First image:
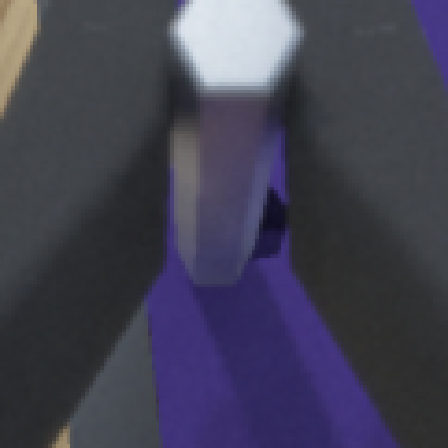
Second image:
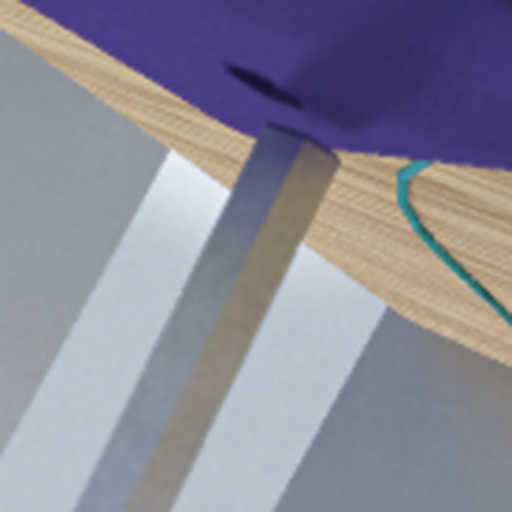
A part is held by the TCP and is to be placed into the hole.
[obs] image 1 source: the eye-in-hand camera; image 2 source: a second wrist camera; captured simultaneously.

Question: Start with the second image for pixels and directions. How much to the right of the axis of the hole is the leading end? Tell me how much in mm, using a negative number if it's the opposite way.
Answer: 4

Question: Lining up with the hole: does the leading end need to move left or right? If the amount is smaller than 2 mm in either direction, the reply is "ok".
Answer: left
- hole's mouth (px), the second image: x=263, y=86

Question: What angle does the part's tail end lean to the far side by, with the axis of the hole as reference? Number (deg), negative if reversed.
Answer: -5
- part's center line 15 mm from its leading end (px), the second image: x=211, y=327
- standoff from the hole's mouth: 3 mm

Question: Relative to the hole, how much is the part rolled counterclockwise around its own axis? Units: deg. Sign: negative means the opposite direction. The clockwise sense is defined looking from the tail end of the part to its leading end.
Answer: -10

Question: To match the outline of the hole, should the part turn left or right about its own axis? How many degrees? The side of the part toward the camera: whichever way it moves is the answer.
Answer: 10° left
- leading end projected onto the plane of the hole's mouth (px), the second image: x=317, y=113
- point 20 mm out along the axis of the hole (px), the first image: x=260, y=150
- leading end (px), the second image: x=301, y=143
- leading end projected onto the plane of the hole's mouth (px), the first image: x=214, y=254
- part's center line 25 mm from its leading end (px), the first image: x=220, y=194

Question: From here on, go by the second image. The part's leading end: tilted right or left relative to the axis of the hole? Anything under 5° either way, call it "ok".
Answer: ok
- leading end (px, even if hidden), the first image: x=215, y=246
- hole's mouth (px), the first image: x=252, y=220

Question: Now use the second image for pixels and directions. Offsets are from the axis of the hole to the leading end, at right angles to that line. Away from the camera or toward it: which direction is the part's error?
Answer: Toward the camera.
